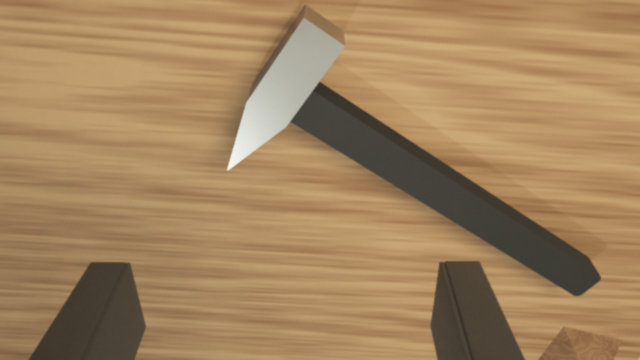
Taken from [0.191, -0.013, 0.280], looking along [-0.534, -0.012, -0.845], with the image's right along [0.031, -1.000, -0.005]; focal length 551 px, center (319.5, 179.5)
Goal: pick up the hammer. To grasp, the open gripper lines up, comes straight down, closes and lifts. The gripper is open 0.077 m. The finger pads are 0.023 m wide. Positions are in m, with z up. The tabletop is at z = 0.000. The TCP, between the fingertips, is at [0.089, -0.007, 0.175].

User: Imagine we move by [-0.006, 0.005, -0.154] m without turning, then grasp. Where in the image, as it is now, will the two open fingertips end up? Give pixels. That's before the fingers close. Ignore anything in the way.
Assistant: [217, 86] and [370, 86]

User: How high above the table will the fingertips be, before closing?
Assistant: 0.021 m

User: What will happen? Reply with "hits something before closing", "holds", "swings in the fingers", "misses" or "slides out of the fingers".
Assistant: holds
